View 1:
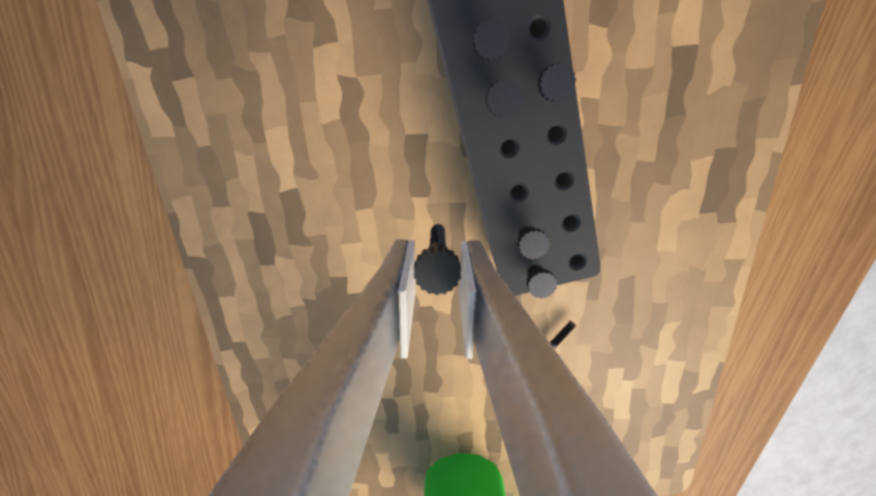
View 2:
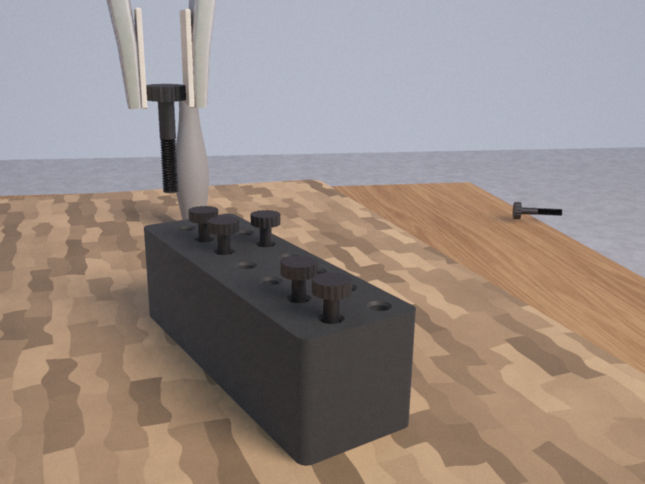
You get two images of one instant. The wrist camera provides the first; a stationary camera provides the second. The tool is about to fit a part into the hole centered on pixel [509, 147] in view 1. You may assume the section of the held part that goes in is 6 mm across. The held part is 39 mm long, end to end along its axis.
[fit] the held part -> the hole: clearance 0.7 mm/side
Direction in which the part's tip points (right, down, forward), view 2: [-0.02, 0.95, 0.30]
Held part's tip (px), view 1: (437, 230)
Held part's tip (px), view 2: (170, 191)
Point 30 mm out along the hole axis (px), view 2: (244, 199)
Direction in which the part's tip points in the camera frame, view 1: [0.00, -0.37, 0.93]
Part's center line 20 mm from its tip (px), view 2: (167, 138)
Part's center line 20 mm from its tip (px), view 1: (437, 250)
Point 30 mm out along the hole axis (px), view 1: (522, 157)

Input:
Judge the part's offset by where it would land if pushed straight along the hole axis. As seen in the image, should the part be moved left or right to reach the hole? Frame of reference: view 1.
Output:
Right

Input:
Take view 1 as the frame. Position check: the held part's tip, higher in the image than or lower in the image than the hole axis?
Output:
Lower
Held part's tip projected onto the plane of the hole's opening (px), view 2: (176, 294)
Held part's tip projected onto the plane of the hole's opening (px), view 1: (438, 203)
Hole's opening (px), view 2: (246, 265)

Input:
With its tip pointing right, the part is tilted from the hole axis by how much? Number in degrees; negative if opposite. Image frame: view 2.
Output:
0
